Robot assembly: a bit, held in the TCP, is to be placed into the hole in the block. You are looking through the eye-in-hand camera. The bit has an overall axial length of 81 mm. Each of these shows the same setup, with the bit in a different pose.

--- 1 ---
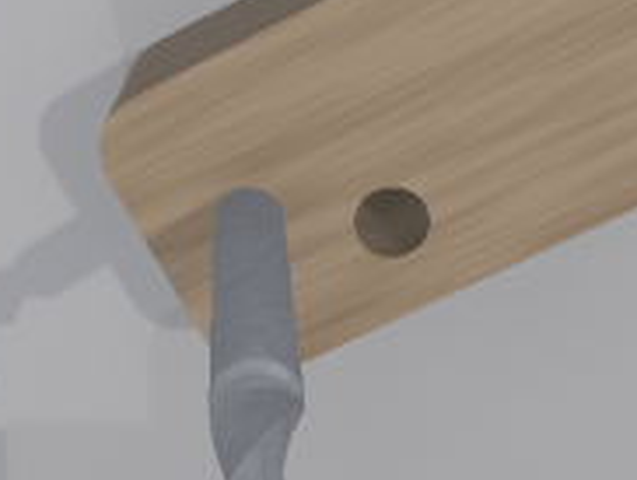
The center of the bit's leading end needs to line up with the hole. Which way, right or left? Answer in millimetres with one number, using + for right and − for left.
16
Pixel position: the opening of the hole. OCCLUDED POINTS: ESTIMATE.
(391, 222)

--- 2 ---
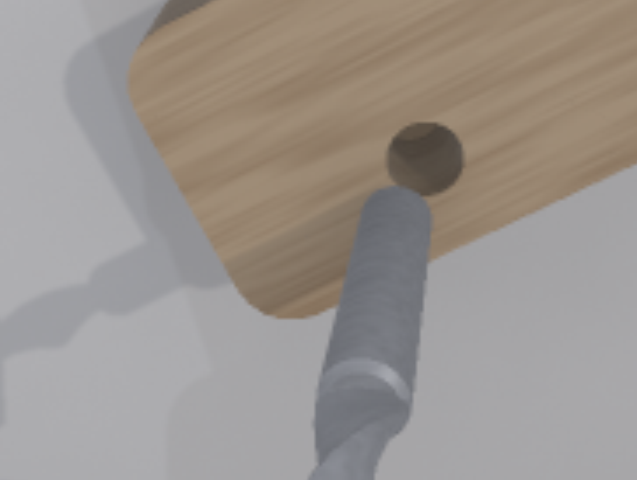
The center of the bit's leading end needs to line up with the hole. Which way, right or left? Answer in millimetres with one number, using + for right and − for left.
5
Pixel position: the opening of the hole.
(425, 159)

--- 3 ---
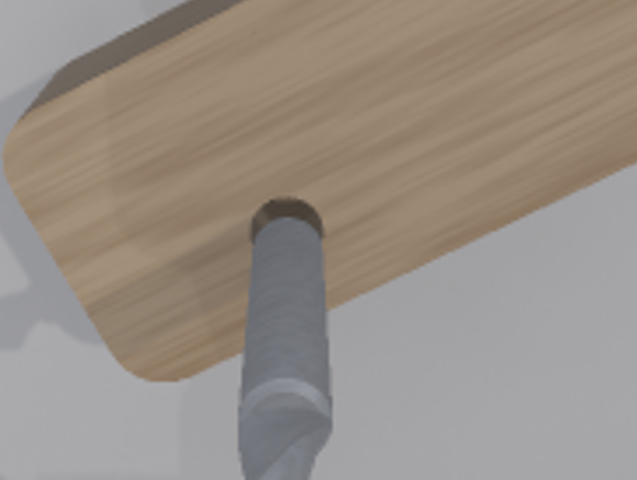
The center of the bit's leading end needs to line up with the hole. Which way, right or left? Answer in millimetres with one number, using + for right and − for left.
0
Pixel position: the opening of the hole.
(286, 232)

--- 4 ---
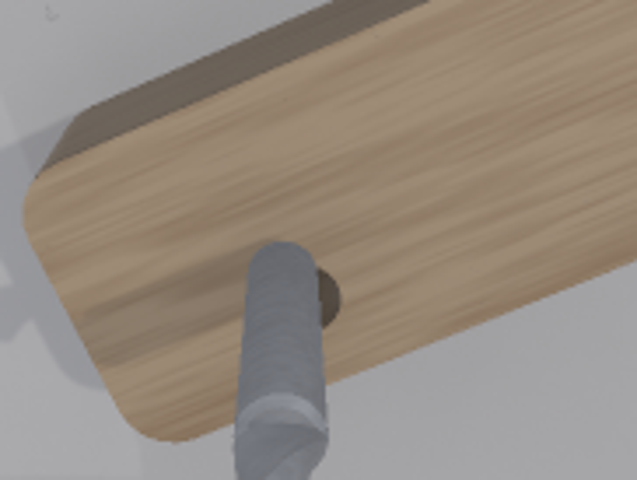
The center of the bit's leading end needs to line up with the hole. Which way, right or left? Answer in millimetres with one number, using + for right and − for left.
2
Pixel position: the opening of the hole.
(303, 299)

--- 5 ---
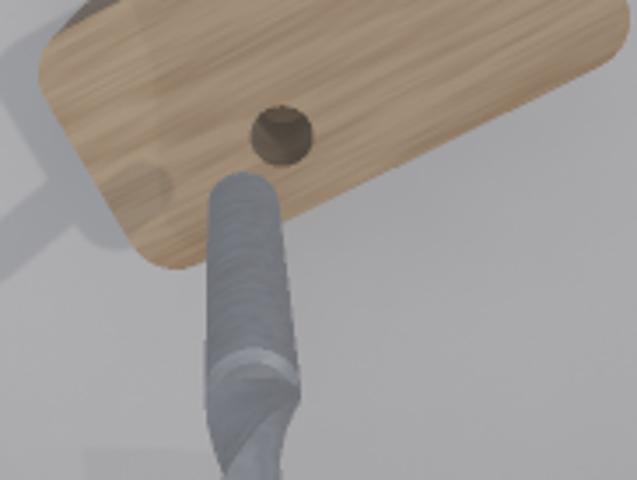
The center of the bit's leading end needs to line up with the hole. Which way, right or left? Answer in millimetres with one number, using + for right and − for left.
4
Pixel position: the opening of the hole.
(281, 136)

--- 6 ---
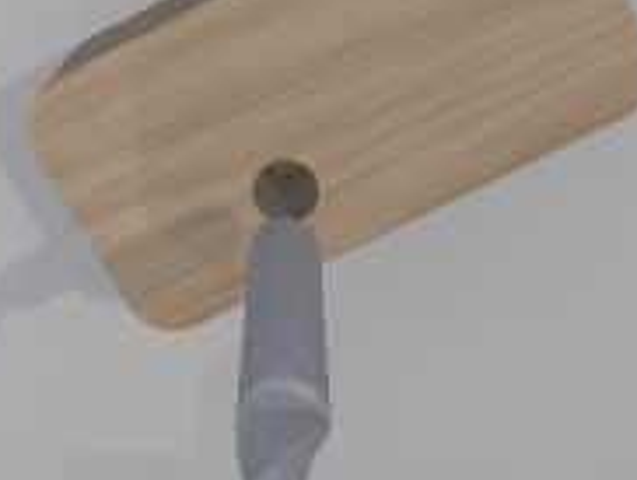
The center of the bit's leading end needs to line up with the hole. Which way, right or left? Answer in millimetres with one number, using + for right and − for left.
0
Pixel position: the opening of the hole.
(285, 191)

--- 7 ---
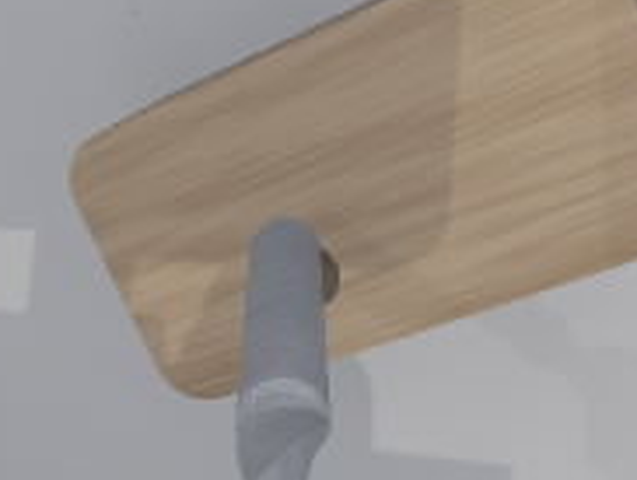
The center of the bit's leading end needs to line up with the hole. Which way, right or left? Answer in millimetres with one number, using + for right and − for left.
-1
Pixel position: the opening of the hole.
(306, 275)

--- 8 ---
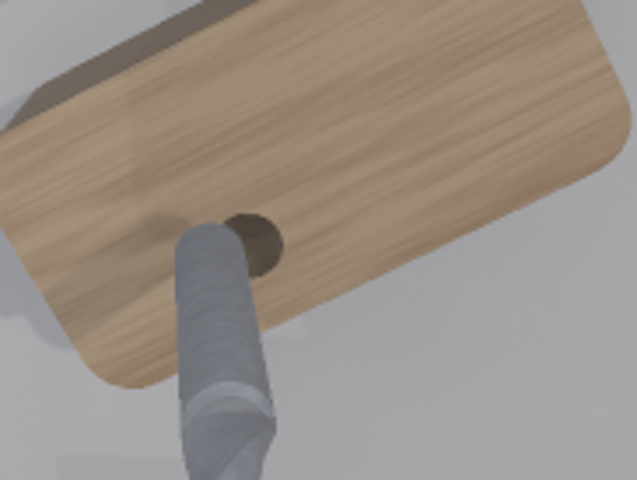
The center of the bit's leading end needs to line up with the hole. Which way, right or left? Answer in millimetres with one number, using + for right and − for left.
4
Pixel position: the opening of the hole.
(248, 245)
